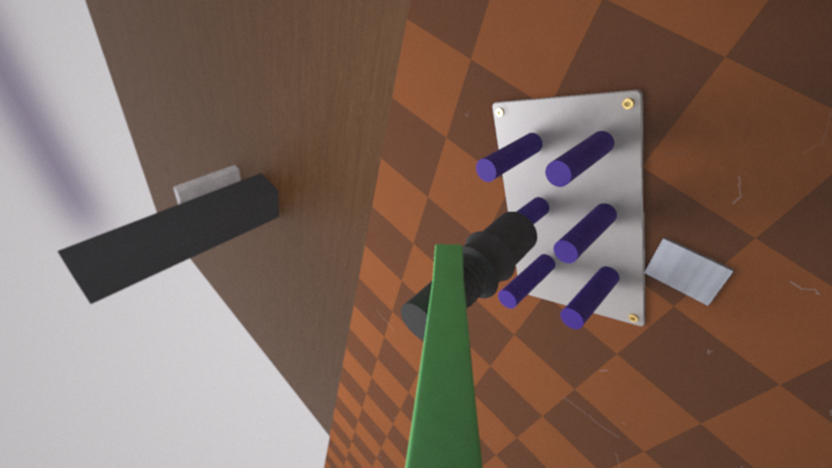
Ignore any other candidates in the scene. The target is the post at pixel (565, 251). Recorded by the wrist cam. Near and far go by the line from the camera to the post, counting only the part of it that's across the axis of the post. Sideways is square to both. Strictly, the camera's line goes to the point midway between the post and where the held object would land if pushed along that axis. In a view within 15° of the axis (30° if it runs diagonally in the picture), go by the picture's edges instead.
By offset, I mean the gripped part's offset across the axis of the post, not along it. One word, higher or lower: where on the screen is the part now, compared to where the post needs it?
higher

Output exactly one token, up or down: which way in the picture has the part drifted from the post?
up

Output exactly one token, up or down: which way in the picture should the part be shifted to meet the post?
down

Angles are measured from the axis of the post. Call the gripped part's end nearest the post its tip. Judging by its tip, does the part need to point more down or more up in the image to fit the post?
down
